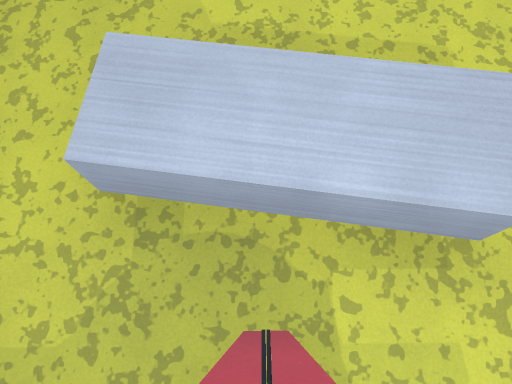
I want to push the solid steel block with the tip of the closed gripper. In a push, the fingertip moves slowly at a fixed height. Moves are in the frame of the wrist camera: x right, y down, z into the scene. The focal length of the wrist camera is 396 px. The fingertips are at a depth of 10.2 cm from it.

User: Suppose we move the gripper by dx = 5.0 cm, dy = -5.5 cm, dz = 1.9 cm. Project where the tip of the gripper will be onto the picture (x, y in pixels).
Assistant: [427, 145]

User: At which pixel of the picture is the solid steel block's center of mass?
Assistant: [293, 136]

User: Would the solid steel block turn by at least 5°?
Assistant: Yes.
